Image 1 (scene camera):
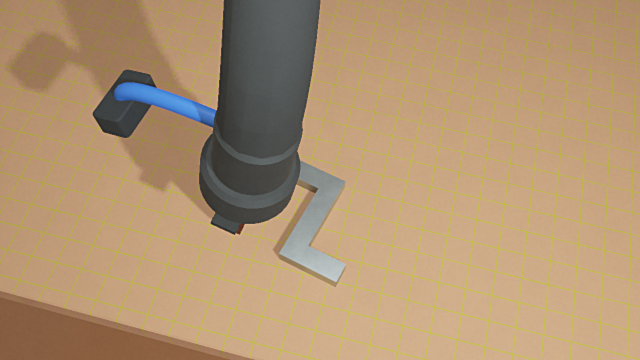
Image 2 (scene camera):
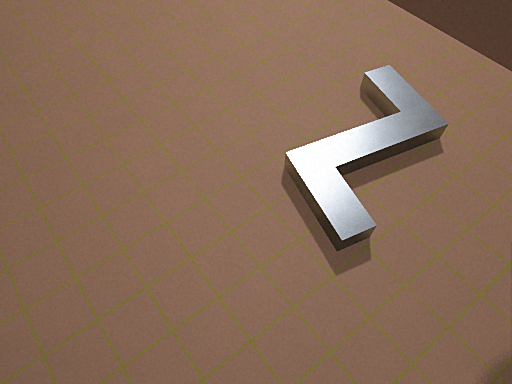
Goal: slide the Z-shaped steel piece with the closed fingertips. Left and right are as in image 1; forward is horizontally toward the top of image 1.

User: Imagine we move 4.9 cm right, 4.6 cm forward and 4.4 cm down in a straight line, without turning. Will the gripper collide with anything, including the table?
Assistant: No.
